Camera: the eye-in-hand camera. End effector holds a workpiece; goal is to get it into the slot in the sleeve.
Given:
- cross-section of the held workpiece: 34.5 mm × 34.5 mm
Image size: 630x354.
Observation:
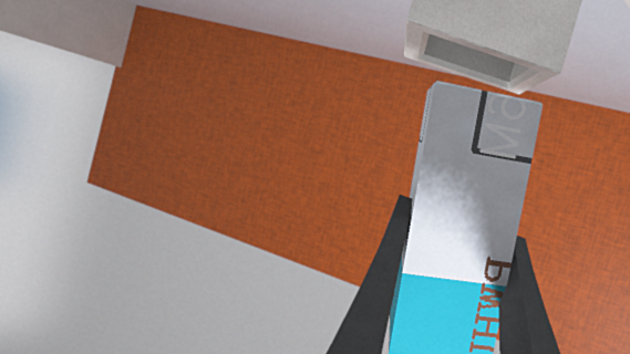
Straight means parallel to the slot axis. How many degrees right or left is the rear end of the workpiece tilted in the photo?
6° right.
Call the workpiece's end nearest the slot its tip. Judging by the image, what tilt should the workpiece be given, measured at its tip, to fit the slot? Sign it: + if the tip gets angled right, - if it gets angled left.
6°
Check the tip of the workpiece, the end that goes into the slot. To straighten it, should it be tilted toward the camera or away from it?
Away from it
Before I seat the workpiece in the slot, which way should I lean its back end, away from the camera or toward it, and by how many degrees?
Toward the camera, by 4 degrees.
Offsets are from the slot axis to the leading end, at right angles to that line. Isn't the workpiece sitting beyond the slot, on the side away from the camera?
No
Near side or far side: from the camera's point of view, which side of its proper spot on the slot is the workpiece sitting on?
Near side
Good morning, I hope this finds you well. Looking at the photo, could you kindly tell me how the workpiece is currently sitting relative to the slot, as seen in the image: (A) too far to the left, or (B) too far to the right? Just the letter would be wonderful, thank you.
B
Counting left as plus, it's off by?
-5.6 mm
